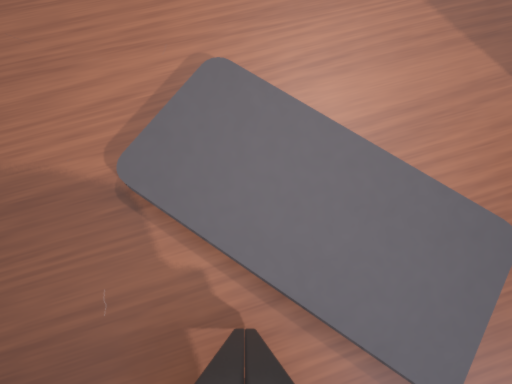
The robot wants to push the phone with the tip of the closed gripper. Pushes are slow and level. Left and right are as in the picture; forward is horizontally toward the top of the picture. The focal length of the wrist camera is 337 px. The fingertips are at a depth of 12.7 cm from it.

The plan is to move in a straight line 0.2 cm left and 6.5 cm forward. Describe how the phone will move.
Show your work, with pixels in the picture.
The push goes from (244, 332) to (241, 172).
In the picture, it goes mostly up.
The center of mass is at (311, 204).
The push's line passes left of the center of mass.
Pushing up, left of the center of mass, turns it clockwise.
Answer: It slides, and turns clockwise by about 25° (seen from above).

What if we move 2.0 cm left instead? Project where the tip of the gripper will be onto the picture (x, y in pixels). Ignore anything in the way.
(192, 332)

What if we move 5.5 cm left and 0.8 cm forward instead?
(99, 308)
